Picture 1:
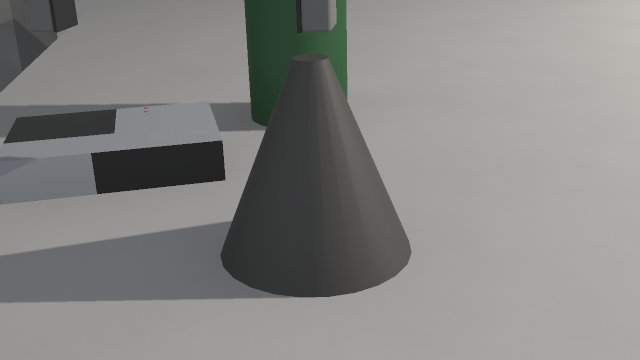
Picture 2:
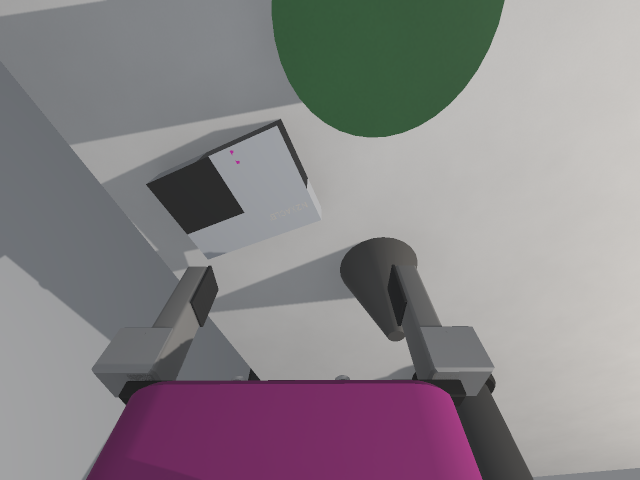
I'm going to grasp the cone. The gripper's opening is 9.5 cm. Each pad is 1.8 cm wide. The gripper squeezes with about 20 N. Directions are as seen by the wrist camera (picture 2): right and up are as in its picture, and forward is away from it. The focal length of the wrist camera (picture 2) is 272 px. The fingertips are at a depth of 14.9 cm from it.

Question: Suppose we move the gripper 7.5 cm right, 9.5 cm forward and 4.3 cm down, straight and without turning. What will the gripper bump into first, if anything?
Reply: Nothing
